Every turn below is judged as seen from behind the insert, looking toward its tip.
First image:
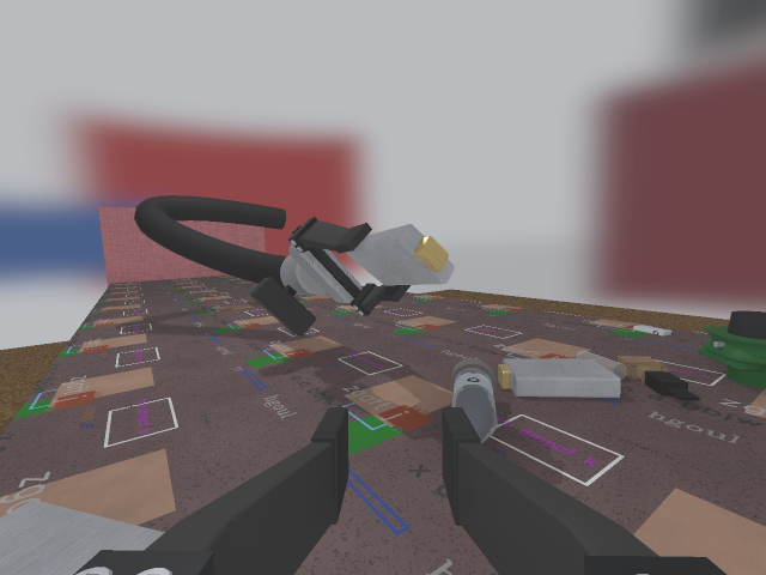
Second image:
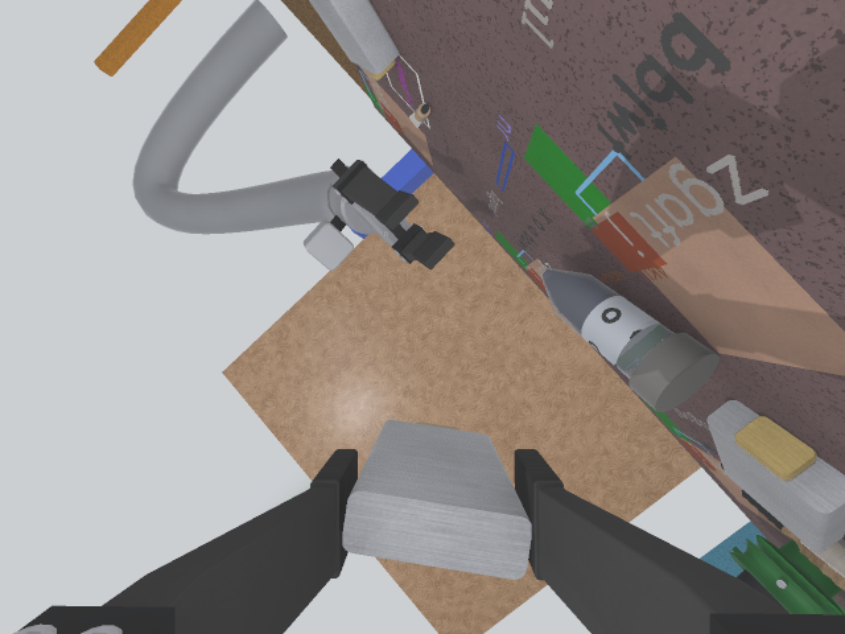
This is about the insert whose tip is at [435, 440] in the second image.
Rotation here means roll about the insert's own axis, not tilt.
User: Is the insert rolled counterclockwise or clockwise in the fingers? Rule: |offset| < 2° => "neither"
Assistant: clockwise
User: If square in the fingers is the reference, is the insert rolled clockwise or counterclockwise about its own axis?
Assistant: clockwise
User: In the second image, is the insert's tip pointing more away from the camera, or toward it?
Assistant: away
